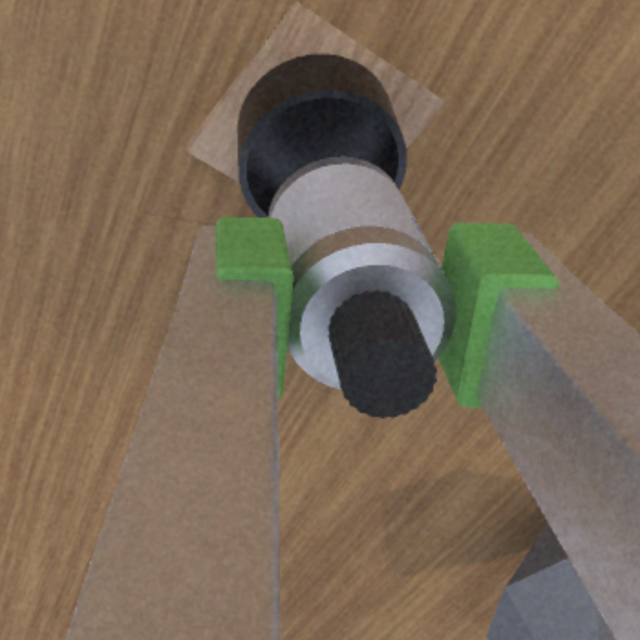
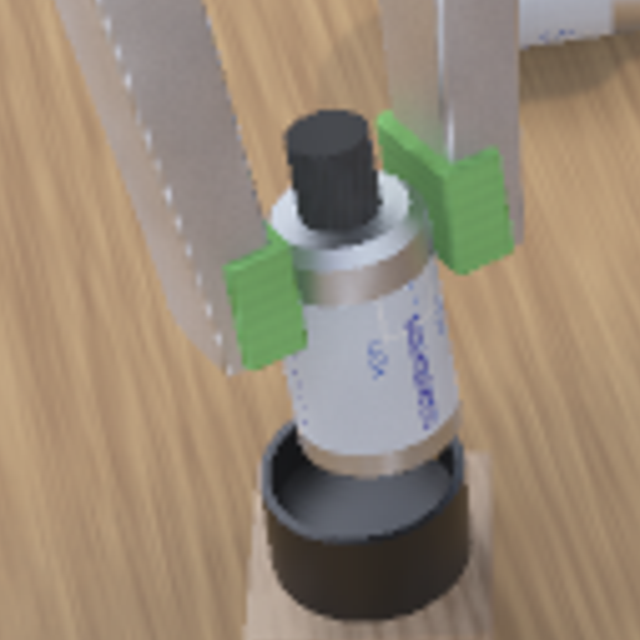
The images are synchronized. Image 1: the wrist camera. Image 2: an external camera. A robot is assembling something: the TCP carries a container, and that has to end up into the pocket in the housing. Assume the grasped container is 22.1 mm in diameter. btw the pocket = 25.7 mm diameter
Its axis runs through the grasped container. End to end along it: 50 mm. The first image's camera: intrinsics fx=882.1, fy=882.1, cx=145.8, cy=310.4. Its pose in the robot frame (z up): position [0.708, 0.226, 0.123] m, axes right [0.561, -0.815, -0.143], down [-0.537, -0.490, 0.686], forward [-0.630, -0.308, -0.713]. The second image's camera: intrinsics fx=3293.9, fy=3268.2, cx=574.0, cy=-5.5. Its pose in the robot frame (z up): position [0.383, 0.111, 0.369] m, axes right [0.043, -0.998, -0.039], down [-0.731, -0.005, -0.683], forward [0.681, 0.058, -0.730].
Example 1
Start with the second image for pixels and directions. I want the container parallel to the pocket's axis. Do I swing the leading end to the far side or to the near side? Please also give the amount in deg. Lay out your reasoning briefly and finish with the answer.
If it were straight, the container would be seen about 44° from end-on
It's seen about 52° from end-on
Its tail end leans 52 - 44 = 8° to the far side, so its leading end points to the near side
Answer: 8 degrees to the far side

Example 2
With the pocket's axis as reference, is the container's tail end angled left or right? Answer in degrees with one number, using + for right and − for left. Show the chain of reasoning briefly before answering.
Leading end at (382, 435)
30 mm back along its center line: (349, 257)
If it were straight, that would be at (364, 275)
The difference has a component of 12.7 px left
At about 7.7 px/mm, that's 12.7 / 7.7 = 1.6 mm
Its tail end leans asin(1.6 / 30) = 3° that way, so its leading end points right
Answer: -3

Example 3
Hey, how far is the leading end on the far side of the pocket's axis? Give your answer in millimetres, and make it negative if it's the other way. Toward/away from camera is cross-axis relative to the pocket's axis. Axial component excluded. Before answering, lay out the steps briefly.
The second image: leading end at (382, 435), pocket at (362, 467)
The first image: leading end at (333, 216), pocket at (321, 168)
Let g be the gap along the axis, d the offset away from the second image's camera, and s the offset to the right in the second image
s ≈ 3.3 mm
In the second image it looks 3.9 mm out along the axis: 0.69 g + 0.72 d = 3.9
In the first image it looks 8.2 mm out along the axis: 0.47 g - 0.66 d + 0.58 s = 8.2
Solving: g = 8.9 mm, d = -3.2 mm
Answer: -3.2
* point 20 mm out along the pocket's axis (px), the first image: (333, 230)
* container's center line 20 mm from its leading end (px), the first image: (351, 268)
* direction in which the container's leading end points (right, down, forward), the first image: [0.06, -0.47, 0.88]
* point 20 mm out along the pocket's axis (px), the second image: (349, 365)
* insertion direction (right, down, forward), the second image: [0.04, 0.78, 0.62]
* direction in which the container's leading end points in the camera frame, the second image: [0.11, 0.85, 0.51]
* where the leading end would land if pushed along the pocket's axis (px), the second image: (387, 480)
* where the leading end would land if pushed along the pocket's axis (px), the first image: (328, 190)
